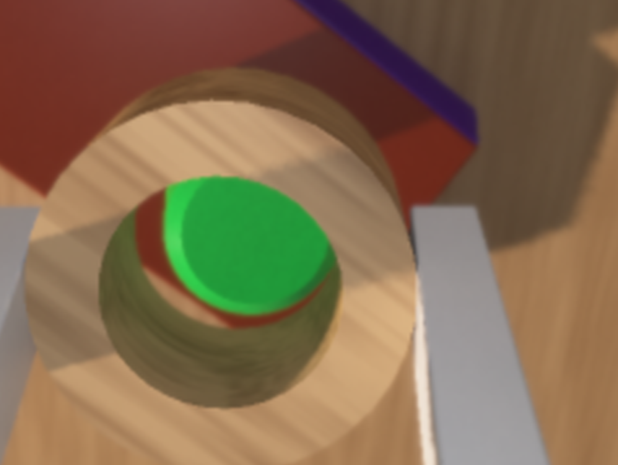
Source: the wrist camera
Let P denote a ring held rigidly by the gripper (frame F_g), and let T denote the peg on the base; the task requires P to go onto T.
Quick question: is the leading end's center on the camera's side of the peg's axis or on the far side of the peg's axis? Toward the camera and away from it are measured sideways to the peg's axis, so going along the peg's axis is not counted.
camera's side
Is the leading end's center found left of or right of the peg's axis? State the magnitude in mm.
left, 2.1 mm
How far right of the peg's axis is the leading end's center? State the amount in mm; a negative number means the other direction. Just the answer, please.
-2.1
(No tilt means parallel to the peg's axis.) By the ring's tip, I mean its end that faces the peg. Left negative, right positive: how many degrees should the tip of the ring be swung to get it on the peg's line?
-7°
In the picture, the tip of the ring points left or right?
right
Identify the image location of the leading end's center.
(237, 231)
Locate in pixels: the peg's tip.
(255, 234)
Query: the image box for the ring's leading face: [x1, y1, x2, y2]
[72, 67, 401, 384]
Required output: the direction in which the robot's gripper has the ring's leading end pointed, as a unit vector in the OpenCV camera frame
[0.00, -0.25, 0.97]
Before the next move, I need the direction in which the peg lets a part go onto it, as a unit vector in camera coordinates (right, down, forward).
[-0.12, -0.25, 0.96]
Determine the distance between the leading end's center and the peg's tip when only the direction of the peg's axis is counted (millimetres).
9.7 mm
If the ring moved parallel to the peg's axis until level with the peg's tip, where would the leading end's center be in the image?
(233, 209)
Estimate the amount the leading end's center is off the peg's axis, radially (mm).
4.1 mm
